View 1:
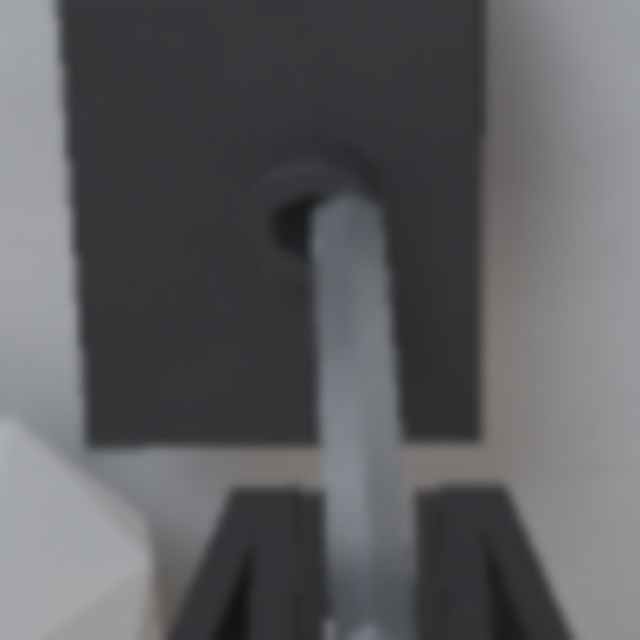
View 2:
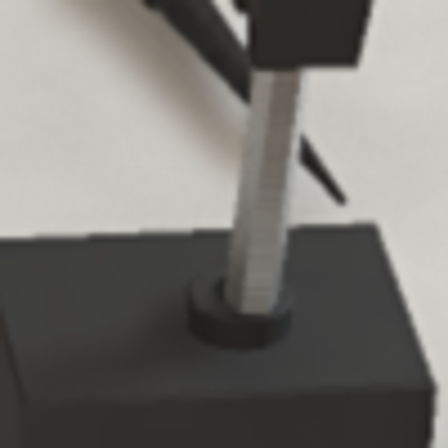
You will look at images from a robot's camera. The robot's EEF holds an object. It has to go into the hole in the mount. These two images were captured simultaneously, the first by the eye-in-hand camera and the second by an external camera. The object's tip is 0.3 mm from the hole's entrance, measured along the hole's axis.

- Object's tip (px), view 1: (347, 224)
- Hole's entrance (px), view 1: (310, 227)
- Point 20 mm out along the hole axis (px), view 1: (304, 417)
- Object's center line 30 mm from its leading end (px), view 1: (364, 508)
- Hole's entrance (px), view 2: (239, 290)
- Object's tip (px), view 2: (249, 302)
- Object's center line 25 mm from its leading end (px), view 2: (277, 103)
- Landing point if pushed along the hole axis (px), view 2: (249, 304)
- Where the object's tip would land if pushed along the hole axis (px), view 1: (347, 221)

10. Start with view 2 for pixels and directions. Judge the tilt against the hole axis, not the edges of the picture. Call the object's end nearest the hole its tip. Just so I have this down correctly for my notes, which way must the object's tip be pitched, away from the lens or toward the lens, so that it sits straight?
Toward

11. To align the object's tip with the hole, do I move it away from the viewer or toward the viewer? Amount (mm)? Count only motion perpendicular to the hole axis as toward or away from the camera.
Away, 3 mm

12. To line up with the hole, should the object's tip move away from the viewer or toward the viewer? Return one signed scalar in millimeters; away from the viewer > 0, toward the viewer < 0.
+3

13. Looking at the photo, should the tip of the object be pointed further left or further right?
It should be pointed further right.

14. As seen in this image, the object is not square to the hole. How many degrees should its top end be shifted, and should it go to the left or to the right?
3.1 degrees, to the left
